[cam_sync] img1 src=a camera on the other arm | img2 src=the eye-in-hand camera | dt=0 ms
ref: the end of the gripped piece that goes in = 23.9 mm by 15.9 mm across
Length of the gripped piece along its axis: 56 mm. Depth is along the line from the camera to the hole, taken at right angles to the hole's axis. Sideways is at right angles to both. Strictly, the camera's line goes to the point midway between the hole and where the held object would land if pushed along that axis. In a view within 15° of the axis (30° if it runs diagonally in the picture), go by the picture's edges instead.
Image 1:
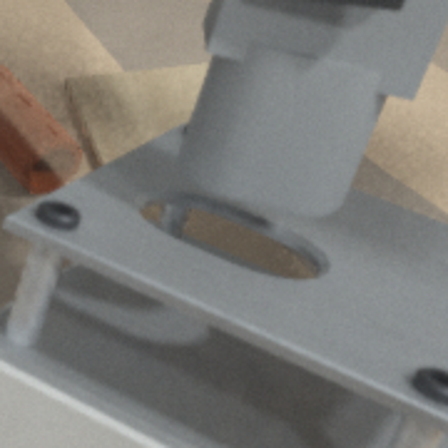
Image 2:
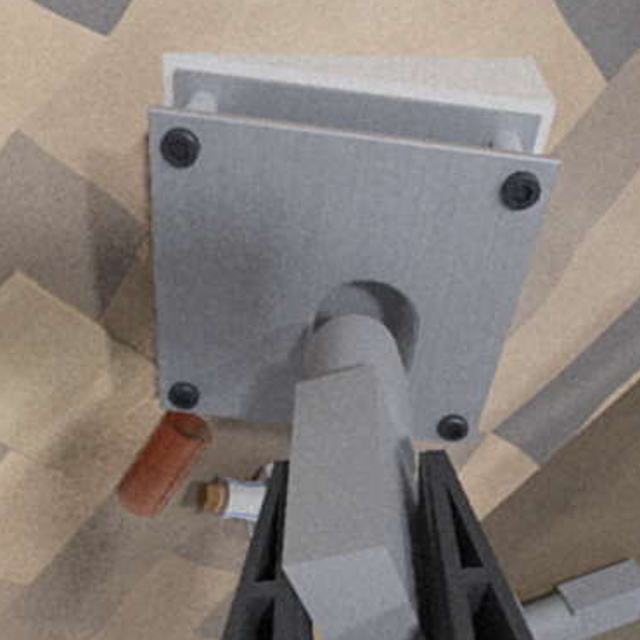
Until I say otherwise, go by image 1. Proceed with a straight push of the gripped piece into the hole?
Not yet. Swing the gripped piece's rear end 3° away from the camera, pivoting on its leading end. Twist it 24° clockwise, as seen from its rear end. Then guide it straight in.
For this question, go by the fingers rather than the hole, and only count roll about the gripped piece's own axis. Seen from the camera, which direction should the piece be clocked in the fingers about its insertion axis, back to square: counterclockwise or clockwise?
clockwise
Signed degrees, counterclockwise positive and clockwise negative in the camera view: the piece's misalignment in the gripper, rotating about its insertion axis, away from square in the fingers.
14°
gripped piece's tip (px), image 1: [255, 185]
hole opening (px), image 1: [230, 232]
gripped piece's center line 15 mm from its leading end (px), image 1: [291, 92]
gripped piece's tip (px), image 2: [358, 365]
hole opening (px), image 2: [361, 343]
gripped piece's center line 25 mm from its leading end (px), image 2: [361, 458]
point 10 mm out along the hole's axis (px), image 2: [359, 374]
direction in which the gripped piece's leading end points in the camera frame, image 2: [0.01, -0.61, 0.79]
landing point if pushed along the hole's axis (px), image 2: [359, 339]
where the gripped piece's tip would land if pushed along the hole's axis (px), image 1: [237, 234]
